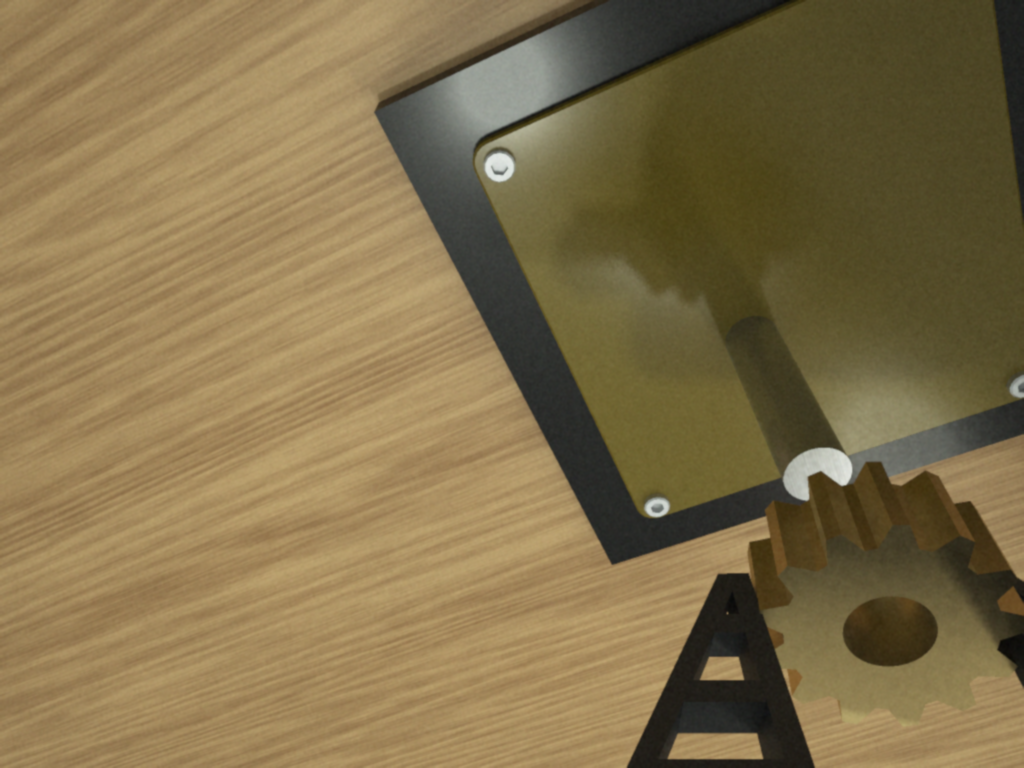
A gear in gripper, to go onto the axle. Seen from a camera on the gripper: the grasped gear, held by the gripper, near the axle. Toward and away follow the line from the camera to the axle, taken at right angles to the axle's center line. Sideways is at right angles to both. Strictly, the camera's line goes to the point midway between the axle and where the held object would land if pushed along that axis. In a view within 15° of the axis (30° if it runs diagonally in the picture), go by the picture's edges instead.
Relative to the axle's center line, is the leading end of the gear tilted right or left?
Right

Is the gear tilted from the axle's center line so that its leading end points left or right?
Right

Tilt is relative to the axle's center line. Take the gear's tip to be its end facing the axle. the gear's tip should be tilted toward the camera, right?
yes

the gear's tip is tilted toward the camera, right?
no

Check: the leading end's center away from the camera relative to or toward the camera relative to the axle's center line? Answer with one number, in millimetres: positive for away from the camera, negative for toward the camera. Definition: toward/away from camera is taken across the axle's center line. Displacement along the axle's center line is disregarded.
+0.5
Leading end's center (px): x=864, y=560
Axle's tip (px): x=817, y=474
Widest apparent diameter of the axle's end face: 70 px
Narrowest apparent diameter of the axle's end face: 50 px
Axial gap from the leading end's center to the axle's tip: 22.2 mm
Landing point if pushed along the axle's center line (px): x=822, y=475
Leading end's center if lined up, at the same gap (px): x=858, y=559
